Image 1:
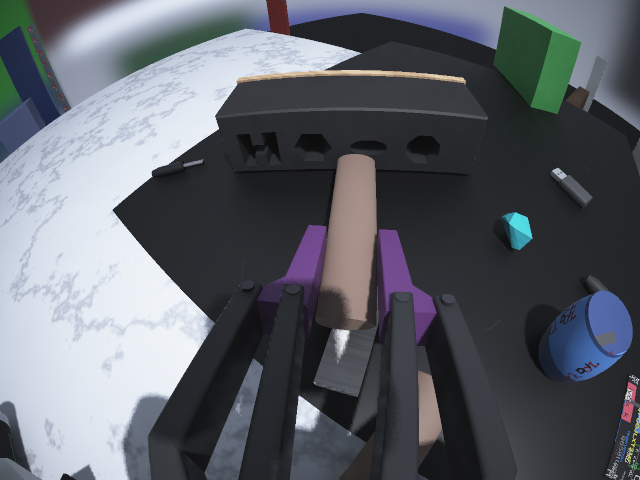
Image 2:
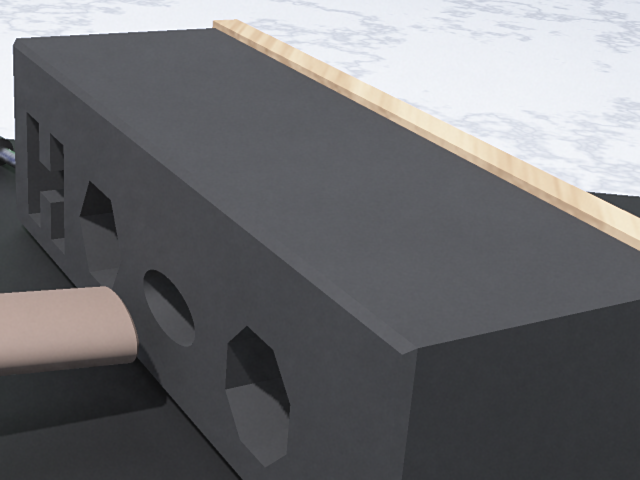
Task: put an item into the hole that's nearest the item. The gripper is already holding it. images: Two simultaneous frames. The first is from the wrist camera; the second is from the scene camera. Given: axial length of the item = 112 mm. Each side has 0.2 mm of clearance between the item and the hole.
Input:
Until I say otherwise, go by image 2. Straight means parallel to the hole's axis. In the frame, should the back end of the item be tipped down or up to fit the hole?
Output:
down
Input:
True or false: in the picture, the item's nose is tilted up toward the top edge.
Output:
False
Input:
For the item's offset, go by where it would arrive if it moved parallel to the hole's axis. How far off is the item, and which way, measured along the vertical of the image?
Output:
1 mm toward the bottom
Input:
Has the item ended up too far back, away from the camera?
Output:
Yes
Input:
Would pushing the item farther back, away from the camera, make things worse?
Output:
Yes
